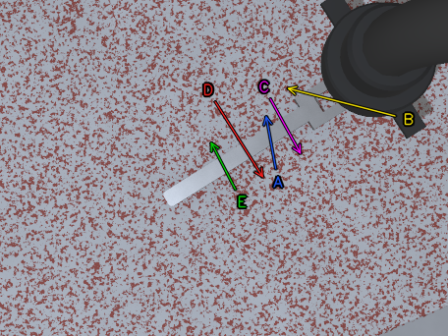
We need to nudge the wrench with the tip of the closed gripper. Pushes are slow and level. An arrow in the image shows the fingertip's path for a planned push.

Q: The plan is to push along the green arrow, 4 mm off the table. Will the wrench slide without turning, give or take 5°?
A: No
